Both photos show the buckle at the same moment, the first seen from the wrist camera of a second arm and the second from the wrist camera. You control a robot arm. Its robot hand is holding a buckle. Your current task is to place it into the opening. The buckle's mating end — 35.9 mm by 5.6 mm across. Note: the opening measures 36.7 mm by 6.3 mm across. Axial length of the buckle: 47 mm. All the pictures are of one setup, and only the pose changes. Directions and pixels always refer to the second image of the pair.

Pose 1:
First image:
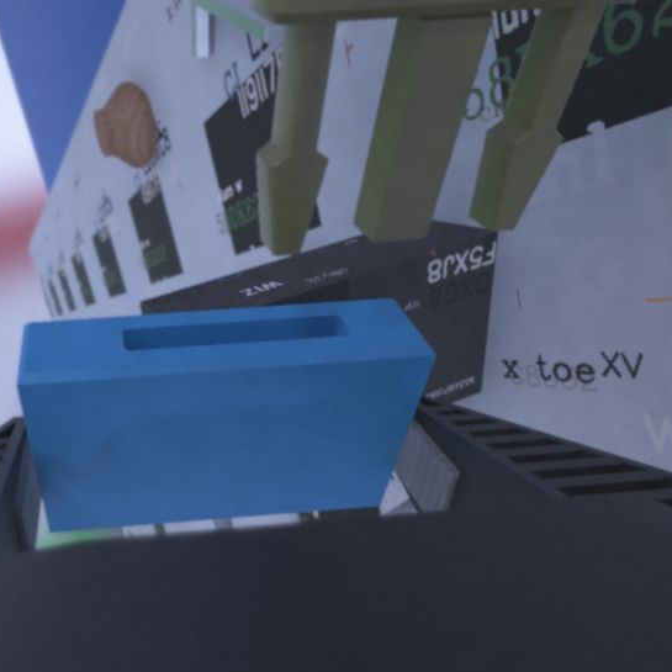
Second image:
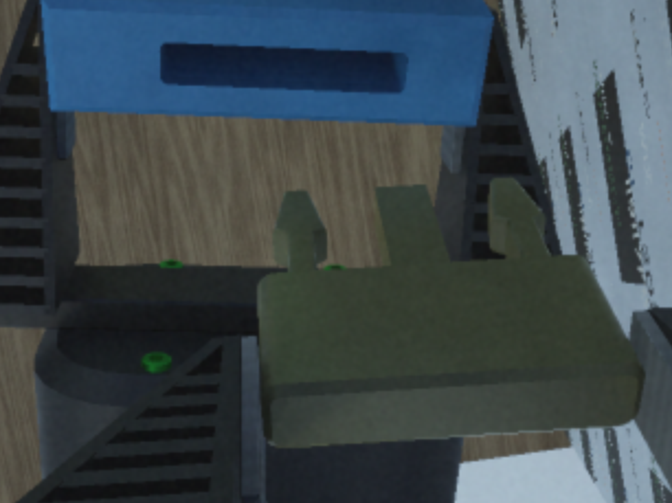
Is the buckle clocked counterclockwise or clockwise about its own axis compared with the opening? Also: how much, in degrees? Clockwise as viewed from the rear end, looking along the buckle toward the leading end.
6 deg counterclockwise

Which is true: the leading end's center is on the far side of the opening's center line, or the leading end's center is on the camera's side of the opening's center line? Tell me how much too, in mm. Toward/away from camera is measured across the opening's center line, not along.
14.6 mm to the far side

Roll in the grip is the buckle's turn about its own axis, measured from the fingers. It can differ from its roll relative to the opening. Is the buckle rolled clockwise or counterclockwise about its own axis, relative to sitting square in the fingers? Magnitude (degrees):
0 deg

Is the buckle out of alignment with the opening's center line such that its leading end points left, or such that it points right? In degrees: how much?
0 deg

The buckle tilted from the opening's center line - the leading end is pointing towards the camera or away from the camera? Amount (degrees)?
0 deg

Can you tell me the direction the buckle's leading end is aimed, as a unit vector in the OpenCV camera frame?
[-0.04, -0.59, 0.80]

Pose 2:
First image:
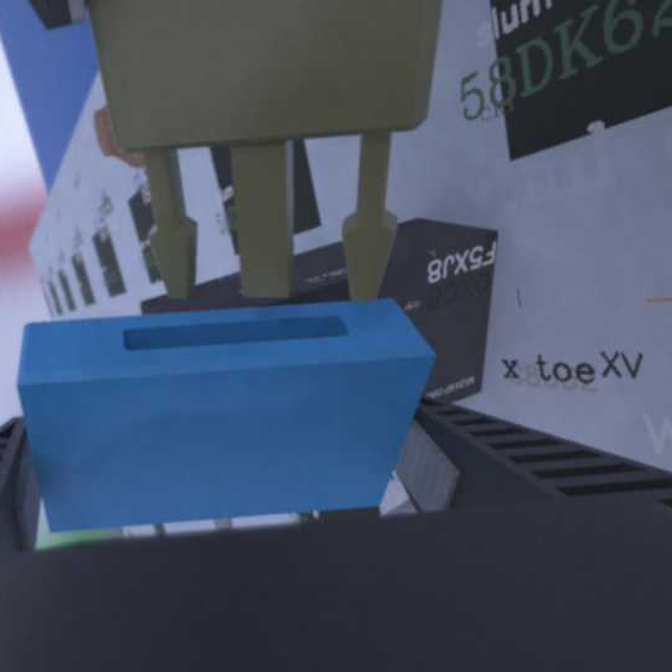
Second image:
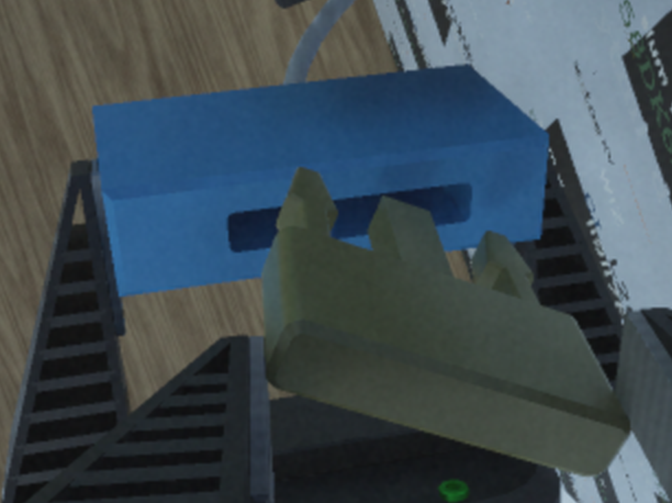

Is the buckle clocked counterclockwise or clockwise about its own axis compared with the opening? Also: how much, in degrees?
23 deg clockwise

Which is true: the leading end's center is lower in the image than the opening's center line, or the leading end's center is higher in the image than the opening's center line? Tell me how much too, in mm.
2.0 mm higher

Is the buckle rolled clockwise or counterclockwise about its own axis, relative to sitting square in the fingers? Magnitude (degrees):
23 deg clockwise

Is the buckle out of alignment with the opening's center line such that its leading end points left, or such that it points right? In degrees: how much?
9 deg right

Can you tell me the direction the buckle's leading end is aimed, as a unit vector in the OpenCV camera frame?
[-0.05, -0.54, 0.84]

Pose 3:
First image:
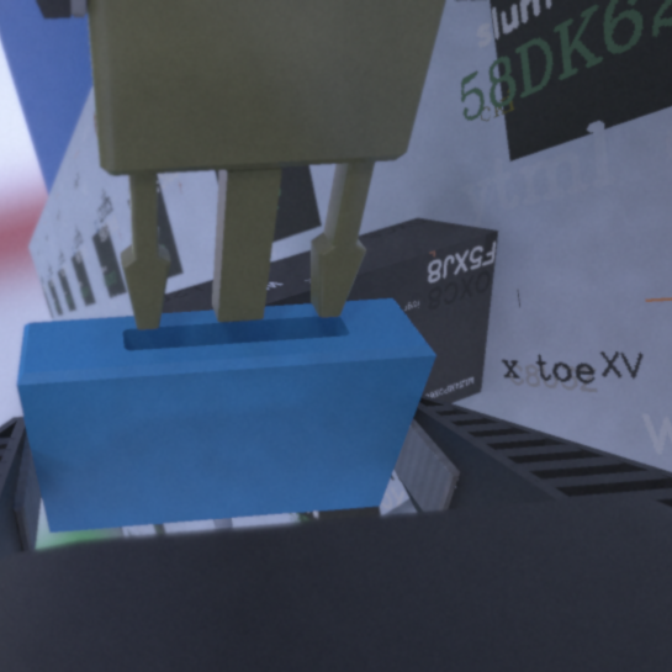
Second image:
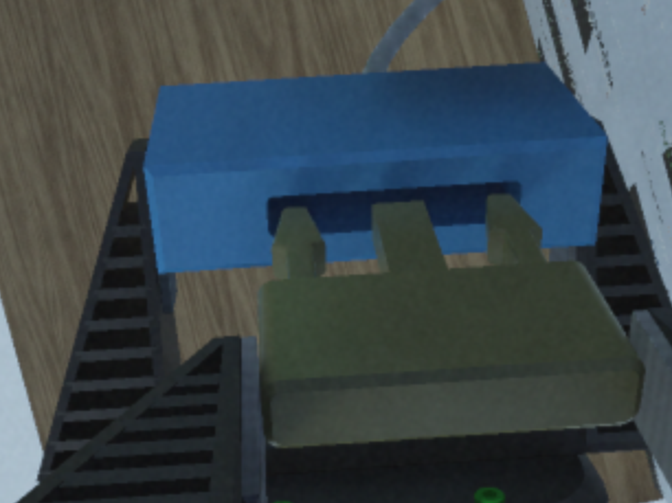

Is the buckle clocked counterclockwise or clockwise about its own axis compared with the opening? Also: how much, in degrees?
0 deg

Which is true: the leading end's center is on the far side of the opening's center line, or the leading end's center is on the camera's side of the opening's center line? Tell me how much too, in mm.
0.0 mm

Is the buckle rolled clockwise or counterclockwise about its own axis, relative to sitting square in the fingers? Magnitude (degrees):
0 deg

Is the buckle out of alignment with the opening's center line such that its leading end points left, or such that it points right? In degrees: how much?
0 deg

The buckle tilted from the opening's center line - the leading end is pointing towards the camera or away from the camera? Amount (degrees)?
0 deg

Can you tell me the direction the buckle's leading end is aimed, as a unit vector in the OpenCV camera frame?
[-0.05, -0.54, 0.84]
